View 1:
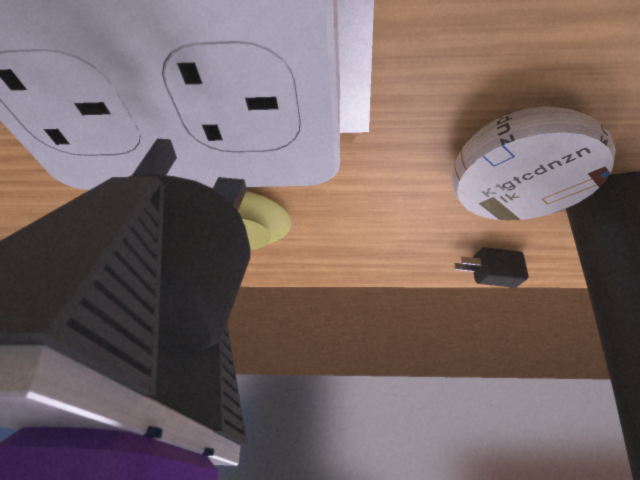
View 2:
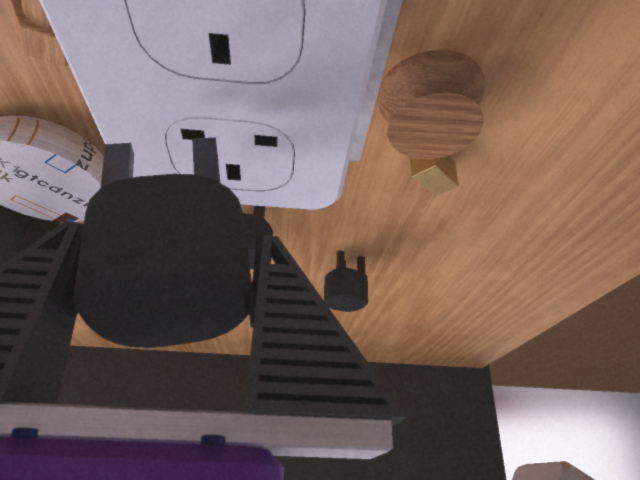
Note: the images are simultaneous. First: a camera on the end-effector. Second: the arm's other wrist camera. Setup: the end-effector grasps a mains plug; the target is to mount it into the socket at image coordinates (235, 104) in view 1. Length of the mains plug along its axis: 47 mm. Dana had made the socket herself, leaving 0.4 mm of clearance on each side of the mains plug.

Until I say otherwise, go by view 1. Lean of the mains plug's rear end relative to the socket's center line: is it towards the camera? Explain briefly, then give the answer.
If it were straight, the mains plug would be seen about 55° from end-on
It's seen about 47° from end-on
Its rear end leans 55 - 47 = 8° towards the camera, so its tip points away from the camera
Answer: yes
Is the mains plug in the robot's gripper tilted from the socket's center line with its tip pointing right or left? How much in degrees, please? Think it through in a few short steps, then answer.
Tip at (208, 180)
30 mm back along its center line: (168, 258)
If it were straight, that would be at (192, 272)
The difference has a component of 25.2 px left
At about 4.05 px/mm, that's 25.2 / 4.05 = 6.2 mm
Its rear end leans asin(6.2 / 30) = 12° that way, so its tip points right
Answer: 12° right
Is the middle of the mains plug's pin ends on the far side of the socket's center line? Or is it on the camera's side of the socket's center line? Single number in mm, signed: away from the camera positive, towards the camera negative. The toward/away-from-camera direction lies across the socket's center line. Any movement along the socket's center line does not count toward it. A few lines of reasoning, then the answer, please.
View 1: tip at (208, 180), socket at (235, 104)
View 2: tip at (169, 170), socket at (231, 158)
Let g be the gap along the axis, d the offset away from view 1's camera, and s the offset to the right in view 1
s ≈ -3.8 mm
In view 1 it looks 22.7 mm out along the axis: 0.71 g + 0.7 d + 0.01 s = 22.7
In view 2 it looks -16.8 mm across the axis (right is positive): -0.98 d - 0.19 s = -16.8
Solving: g = 14.4 mm, d = 17.9 mm
Answer: 17.9
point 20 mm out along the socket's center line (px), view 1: (226, 160)
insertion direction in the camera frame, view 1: [0.02, -0.87, 0.49]
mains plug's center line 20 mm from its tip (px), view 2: (169, 224)
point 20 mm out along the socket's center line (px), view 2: (224, 209)
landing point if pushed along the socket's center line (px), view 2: (178, 133)
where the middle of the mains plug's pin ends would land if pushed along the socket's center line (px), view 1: (215, 142)
